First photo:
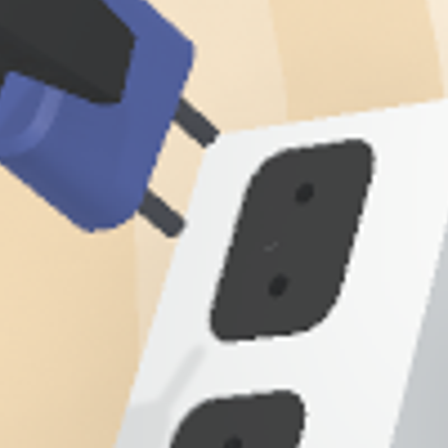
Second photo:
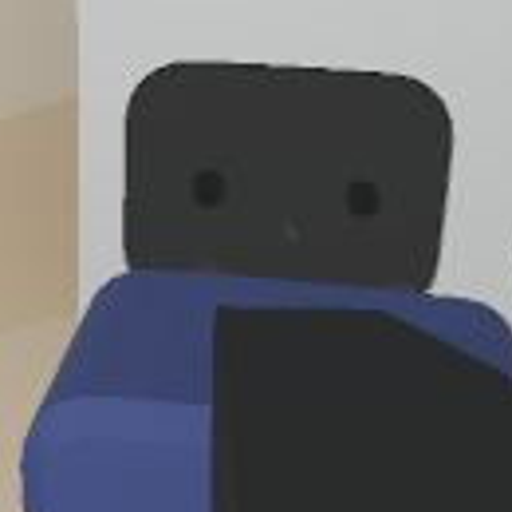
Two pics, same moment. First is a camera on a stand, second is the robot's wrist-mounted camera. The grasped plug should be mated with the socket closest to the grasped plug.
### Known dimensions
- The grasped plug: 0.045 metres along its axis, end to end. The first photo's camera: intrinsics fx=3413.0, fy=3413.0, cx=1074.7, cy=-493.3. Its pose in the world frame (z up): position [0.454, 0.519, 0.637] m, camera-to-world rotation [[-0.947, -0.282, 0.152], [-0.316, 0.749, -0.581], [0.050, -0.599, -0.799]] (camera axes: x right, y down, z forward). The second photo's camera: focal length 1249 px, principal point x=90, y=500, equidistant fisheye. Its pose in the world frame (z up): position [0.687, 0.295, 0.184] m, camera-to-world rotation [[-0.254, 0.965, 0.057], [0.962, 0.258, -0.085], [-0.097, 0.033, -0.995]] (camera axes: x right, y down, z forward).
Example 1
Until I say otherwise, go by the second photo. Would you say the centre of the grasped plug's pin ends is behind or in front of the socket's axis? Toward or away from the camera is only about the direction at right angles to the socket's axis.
Behind
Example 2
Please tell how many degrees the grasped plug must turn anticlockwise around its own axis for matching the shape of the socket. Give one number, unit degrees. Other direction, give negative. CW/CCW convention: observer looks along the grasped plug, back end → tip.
0
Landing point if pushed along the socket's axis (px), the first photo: x=285, y=246
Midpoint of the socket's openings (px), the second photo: x=286, y=193
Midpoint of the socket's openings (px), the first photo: x=291, y=239
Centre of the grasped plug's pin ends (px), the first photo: x=193, y=183
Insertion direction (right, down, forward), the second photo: [0.11, -0.55, 0.83]
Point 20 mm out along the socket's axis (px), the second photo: x=291, y=254
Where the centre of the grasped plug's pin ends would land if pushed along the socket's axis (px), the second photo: x=296, y=203
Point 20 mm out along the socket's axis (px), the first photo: x=223, y=191
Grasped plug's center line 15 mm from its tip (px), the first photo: x=144, y=140
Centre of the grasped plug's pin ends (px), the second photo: x=305, y=290
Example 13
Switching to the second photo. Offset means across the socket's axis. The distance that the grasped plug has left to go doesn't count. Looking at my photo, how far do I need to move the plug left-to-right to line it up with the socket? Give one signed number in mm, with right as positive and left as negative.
-1 mm
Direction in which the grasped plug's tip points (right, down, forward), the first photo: [0.43, 0.64, 0.64]
